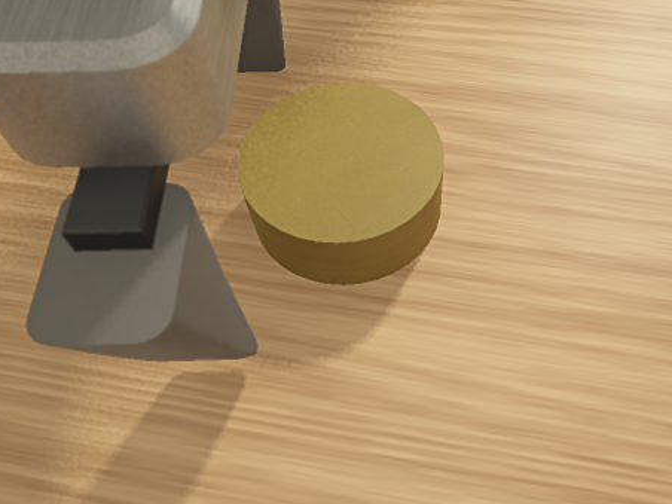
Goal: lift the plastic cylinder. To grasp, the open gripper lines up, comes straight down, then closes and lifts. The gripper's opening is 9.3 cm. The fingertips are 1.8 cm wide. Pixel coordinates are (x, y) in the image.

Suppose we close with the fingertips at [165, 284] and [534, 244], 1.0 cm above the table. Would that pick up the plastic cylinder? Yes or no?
No
